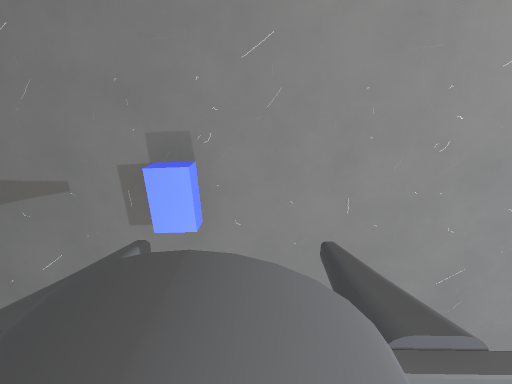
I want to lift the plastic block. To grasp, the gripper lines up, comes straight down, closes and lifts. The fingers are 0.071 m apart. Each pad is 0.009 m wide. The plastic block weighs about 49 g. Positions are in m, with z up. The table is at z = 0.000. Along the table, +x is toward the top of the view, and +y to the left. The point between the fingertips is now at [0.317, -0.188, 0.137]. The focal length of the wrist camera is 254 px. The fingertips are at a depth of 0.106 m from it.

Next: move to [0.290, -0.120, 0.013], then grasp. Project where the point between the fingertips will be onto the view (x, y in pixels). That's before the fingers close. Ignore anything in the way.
[174, 202]

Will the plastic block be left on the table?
No.

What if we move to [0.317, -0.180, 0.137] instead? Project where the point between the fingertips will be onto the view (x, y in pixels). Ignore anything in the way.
[215, 249]

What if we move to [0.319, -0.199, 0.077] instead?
[260, 195]

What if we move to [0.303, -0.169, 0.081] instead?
[214, 221]

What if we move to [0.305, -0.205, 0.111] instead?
[273, 242]

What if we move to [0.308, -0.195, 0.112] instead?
[253, 238]

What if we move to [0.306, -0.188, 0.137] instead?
[235, 270]

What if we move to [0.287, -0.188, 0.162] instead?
[230, 357]

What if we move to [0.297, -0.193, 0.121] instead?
[249, 266]
